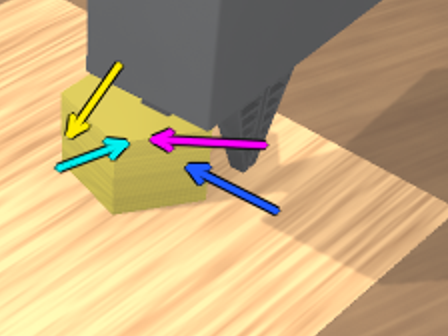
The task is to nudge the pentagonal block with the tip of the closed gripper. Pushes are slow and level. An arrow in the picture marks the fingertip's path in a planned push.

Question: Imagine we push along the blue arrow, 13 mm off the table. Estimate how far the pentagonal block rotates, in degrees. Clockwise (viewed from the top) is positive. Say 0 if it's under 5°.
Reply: 0
